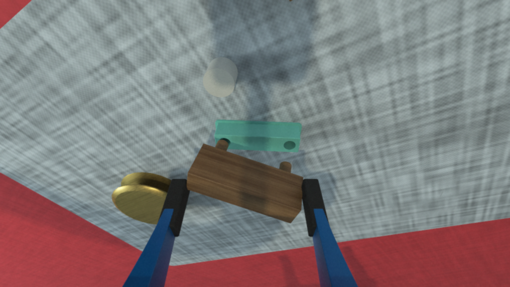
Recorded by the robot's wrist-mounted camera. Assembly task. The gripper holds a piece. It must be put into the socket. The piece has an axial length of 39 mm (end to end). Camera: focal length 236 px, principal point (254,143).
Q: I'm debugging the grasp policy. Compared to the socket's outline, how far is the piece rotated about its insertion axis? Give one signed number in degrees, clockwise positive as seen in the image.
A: 15°
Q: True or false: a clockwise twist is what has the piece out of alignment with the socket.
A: True
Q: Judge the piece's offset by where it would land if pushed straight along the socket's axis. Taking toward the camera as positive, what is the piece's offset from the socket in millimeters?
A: -3.4 mm
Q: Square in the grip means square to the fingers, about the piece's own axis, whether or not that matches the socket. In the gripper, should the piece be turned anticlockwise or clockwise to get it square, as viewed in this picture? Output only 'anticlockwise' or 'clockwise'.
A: anticlockwise
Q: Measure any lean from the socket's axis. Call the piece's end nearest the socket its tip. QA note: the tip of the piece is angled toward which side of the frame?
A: Right
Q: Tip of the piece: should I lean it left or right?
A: Left.
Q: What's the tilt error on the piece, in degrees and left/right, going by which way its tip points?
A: 8° right
